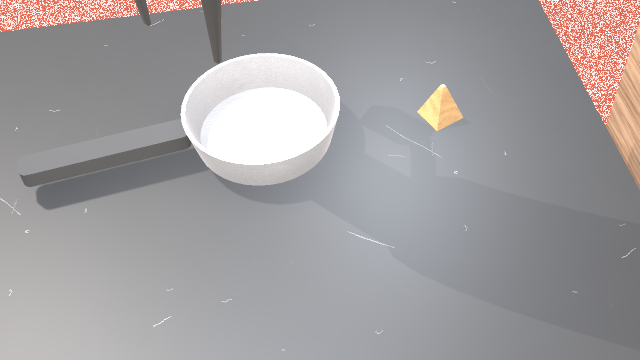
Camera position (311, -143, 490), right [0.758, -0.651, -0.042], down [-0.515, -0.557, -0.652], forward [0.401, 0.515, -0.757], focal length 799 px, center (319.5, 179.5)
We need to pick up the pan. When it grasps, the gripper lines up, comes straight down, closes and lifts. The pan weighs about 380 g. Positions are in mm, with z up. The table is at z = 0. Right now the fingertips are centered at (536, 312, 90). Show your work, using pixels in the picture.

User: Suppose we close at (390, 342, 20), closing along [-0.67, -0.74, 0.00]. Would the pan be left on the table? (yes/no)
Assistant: Open fingertips: (10, 210) and (35, 141)
Their height above the table: 20 mm
Way in: clear.
The fingers overlap it by 10 mm from their tips.
They meet a corner or a slope.
That's too steep for friction to hold.
Answer: yes
